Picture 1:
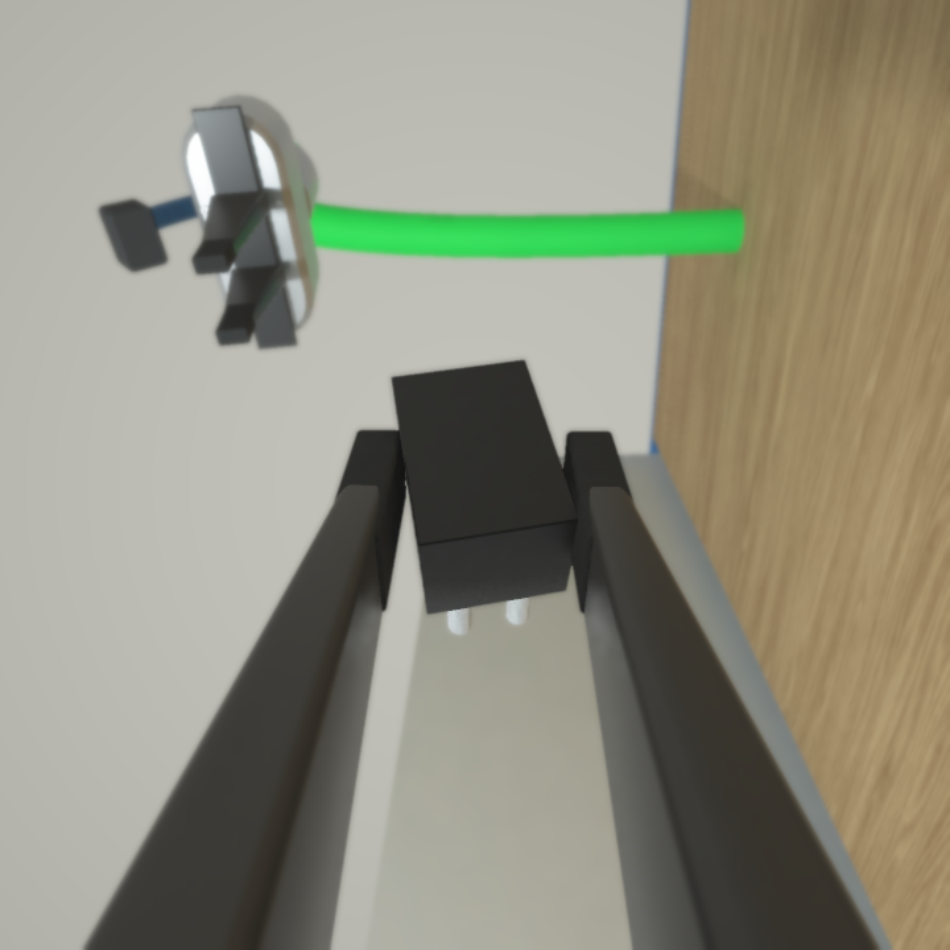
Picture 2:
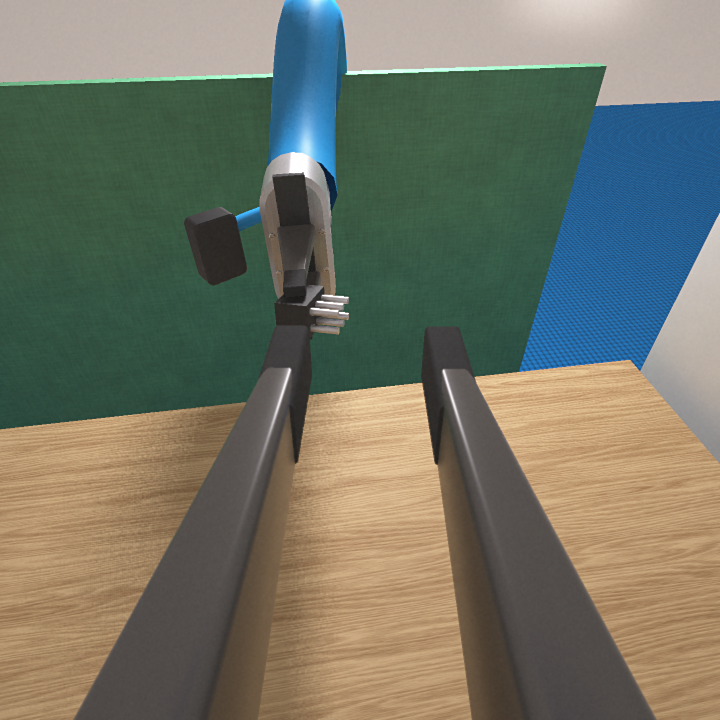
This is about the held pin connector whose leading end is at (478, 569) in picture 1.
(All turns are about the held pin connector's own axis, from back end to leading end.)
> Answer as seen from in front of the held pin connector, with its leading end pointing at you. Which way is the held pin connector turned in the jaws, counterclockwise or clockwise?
Clockwise
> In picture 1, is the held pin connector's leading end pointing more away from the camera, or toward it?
Away
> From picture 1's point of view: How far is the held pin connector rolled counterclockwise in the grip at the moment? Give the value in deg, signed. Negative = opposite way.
11
